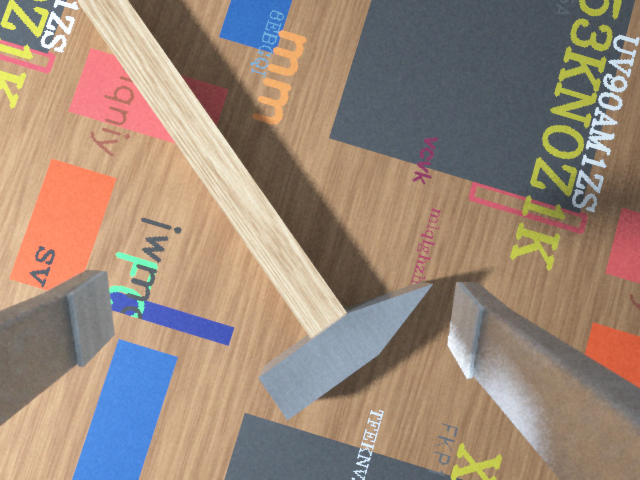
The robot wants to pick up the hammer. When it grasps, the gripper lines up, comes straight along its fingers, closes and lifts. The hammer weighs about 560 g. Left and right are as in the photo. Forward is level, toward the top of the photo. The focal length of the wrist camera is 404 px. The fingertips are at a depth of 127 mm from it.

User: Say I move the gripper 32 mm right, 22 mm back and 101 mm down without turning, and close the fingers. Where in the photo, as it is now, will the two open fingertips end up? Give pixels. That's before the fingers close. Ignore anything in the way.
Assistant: [258, 326] and [449, 331]

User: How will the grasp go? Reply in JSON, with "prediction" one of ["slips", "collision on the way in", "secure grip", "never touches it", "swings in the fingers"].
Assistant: {"prediction": "slips"}

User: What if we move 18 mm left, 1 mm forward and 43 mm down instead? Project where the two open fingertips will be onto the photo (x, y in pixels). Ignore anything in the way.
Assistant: [120, 291] and [375, 299]

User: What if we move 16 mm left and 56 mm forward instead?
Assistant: [67, 127] and [398, 138]
